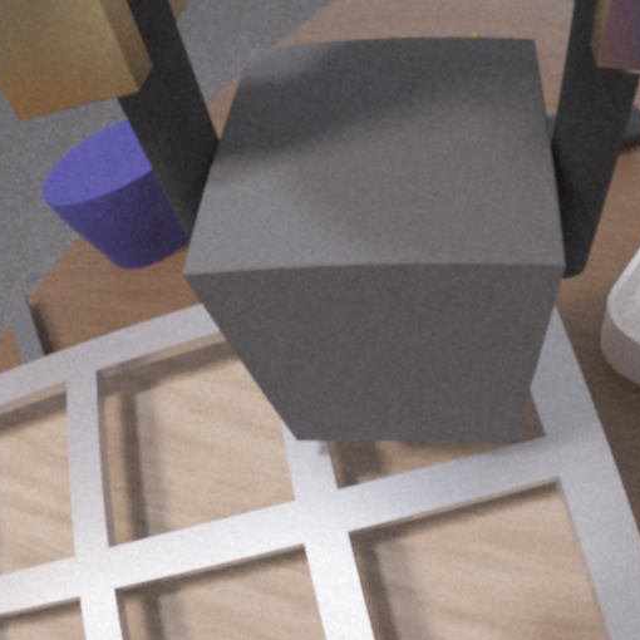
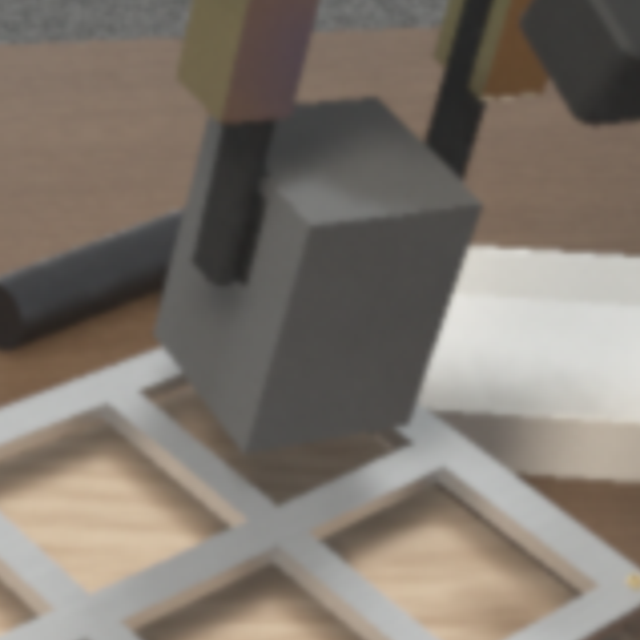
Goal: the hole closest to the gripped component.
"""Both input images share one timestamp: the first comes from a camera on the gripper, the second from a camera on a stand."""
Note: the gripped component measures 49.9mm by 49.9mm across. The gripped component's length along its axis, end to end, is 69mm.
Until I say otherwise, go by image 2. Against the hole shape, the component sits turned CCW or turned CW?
CW
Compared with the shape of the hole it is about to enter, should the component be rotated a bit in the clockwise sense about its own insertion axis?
No
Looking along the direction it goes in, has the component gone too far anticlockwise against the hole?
No
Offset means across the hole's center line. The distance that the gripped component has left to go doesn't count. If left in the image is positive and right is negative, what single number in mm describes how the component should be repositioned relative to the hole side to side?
-1.8 mm
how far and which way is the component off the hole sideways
1.8 mm left
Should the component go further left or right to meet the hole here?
right
